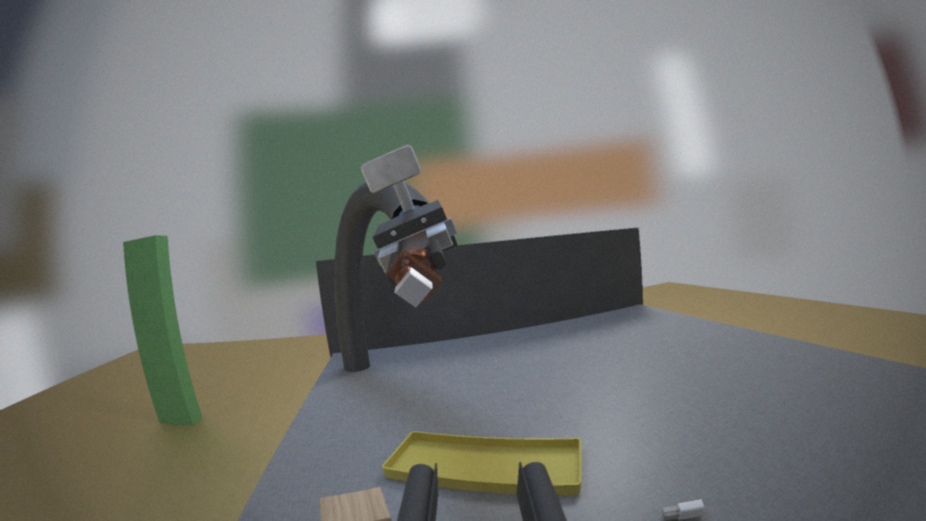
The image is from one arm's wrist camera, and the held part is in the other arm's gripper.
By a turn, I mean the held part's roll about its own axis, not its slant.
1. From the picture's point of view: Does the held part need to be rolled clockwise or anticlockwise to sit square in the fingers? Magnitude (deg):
clockwise, 29°
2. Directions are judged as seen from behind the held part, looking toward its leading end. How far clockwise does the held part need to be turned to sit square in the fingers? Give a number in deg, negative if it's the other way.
-29
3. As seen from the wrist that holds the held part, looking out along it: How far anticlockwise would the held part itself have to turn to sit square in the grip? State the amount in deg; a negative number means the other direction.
29
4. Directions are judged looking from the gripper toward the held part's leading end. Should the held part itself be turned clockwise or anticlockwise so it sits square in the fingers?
anticlockwise
